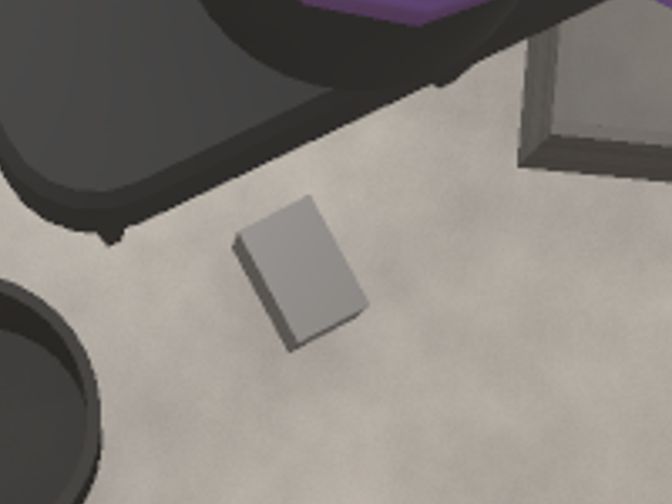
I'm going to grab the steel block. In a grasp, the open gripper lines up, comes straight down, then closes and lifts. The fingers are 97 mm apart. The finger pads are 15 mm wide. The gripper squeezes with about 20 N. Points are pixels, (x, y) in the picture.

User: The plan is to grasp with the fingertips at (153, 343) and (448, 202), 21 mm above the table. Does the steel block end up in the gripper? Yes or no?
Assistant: Yes
